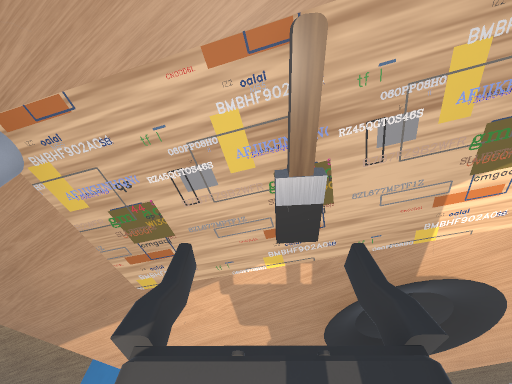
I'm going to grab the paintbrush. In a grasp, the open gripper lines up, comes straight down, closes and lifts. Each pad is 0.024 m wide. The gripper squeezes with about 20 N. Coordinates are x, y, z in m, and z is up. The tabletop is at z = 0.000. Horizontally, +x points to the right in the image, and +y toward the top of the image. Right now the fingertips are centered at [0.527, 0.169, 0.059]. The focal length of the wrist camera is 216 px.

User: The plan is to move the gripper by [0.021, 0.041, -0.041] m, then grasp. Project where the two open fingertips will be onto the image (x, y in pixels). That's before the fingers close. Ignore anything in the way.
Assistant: [229, 169] and [370, 169]

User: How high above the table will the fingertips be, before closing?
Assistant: 0.018 m

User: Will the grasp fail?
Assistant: Yes.
